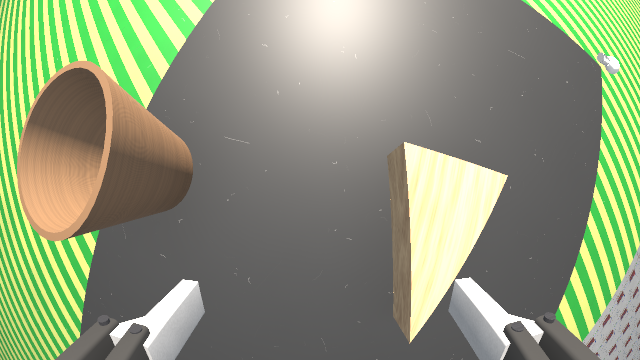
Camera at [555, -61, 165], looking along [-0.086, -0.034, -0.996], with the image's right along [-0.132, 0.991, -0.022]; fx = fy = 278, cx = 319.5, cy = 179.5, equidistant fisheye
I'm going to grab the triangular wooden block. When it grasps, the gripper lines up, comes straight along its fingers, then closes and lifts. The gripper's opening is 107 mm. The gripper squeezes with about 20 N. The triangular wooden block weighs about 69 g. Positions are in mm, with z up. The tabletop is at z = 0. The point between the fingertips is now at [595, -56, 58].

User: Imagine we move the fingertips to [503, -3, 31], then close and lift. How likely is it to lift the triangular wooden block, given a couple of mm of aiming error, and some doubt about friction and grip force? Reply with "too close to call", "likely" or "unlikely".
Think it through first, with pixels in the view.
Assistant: Open fingertips: [347, 116] and [520, 125]
Their height above the table: 31 mm
Way in: clear.
Between the pads: nothing. They close 4 mm to the side of it.
Answer: unlikely

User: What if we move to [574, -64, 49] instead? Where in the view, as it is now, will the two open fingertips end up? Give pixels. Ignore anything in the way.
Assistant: [196, 244] and [435, 244]

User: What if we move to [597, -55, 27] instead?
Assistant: [226, 283] and [428, 282]
